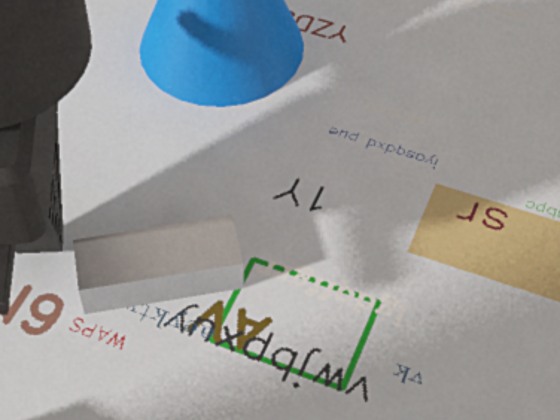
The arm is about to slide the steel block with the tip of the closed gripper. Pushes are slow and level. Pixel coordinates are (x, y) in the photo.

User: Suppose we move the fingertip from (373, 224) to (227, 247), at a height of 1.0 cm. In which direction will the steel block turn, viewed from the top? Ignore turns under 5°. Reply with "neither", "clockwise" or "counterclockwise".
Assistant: neither
